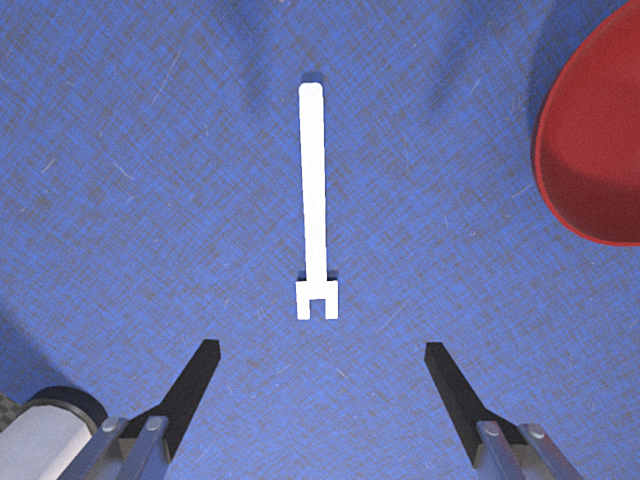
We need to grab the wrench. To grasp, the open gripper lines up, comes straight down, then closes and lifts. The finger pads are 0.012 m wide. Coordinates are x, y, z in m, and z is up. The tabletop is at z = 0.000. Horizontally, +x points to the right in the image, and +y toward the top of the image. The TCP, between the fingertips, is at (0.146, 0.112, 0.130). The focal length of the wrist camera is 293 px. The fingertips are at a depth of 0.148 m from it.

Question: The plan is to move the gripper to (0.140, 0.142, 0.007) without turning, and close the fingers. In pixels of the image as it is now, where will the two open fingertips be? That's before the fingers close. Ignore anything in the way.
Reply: (256, 225) and (374, 226)

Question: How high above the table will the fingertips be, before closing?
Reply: 0.007 m

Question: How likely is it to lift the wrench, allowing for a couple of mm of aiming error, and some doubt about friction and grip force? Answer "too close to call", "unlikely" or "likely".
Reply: likely

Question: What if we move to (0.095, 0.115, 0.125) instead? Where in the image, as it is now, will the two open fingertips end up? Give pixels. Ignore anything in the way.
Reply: (125, 335) and (323, 338)

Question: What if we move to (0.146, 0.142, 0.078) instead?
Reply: (242, 255) and (403, 256)
